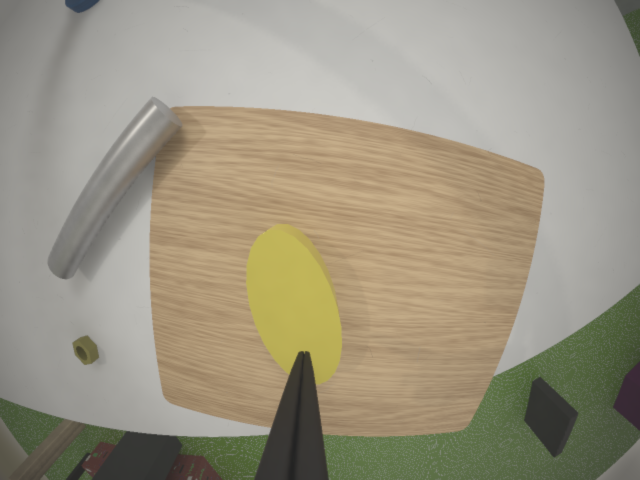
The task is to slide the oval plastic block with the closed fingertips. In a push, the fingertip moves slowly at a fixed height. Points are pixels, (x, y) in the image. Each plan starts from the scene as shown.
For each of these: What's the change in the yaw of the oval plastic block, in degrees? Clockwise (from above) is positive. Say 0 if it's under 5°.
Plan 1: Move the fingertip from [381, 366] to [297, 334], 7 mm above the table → 23
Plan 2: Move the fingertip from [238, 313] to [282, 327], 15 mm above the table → -18
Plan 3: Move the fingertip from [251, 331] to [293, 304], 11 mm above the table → 0
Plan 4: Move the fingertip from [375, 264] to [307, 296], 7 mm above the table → 0
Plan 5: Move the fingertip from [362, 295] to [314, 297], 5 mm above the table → 0
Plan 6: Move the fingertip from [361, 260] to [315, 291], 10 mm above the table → 0
